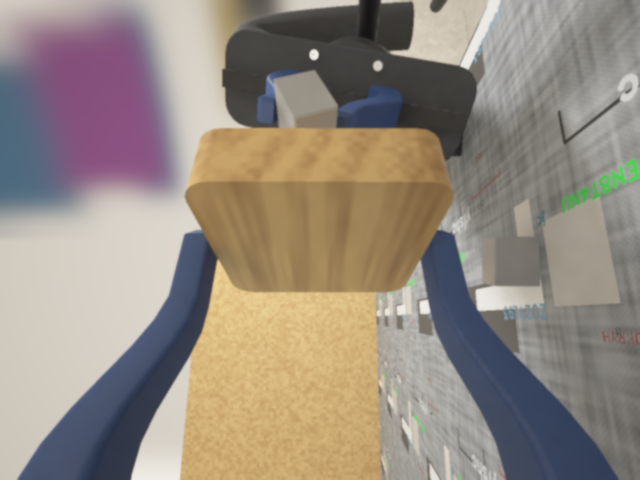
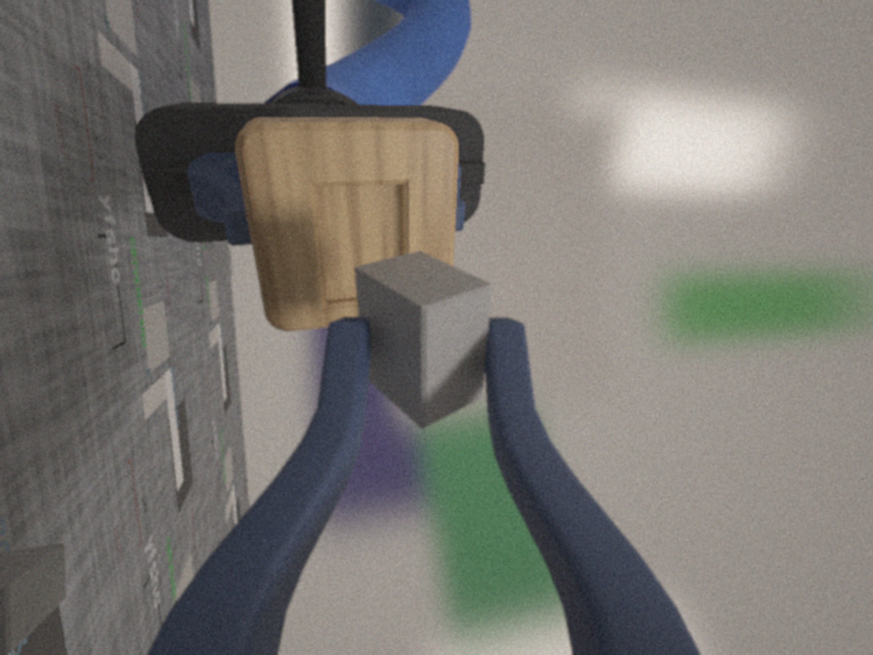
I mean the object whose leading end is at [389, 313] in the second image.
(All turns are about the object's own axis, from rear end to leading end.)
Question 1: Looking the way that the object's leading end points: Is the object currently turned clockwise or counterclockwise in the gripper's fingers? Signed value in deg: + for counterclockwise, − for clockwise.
-0.2
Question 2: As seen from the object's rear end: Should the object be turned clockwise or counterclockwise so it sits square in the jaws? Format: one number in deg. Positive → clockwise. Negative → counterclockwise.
-0.2
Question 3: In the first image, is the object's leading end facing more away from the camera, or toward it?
toward
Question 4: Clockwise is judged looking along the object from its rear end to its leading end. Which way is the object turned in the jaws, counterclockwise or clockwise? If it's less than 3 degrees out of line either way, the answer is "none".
none
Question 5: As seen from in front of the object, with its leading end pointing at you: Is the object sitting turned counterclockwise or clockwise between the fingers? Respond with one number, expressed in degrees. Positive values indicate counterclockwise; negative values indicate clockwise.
0.2
